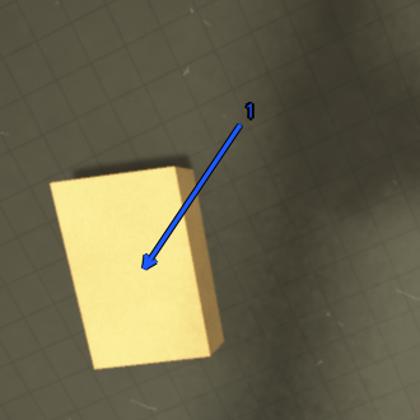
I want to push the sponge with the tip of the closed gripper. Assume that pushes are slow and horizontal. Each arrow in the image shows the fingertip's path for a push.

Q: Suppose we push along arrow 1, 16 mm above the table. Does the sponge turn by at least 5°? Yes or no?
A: Yes
